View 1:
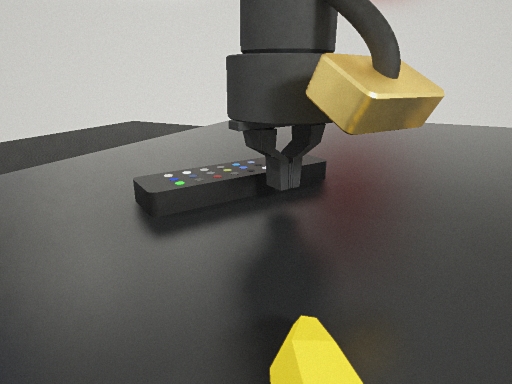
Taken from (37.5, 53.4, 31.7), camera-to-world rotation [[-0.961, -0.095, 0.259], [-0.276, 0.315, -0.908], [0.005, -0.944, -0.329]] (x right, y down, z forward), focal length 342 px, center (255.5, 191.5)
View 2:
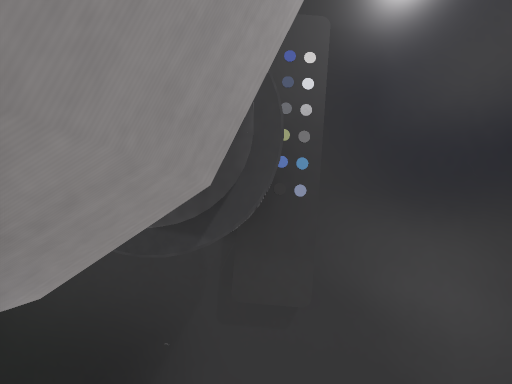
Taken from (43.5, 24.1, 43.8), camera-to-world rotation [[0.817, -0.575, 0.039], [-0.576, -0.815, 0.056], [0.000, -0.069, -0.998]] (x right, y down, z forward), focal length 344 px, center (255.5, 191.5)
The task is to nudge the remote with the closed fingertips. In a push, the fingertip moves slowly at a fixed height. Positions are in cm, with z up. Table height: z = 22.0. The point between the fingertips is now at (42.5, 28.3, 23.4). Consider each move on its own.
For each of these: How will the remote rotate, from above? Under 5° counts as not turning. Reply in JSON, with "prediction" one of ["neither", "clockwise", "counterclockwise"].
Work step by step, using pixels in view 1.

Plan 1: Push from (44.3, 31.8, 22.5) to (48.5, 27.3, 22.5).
Center of mass: (239, 178)
Path: (247, 209) to (216, 185)
Looking along the push, its line passes 2.1 cm left of the center of mass.
Pushing on the left turns it clockwise.
Answer: {"prediction": "clockwise"}

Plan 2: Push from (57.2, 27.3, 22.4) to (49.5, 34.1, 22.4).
Center of mass: (239, 178)
Path: (129, 177) to (166, 213)
Looking along the push, its line passes 7.8 cm right of the center of mass.
Pushing on the right turns it counterclockwise.
Answer: {"prediction": "counterclockwise"}

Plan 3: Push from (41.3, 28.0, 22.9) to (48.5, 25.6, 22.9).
Center of mass: (239, 178)
Path: (298, 191) to (223, 175)
Looking along the push, its line passes 0.1 cm left of the center of mass.
That leaves almost no lever to turn it.
Answer: {"prediction": "neither"}
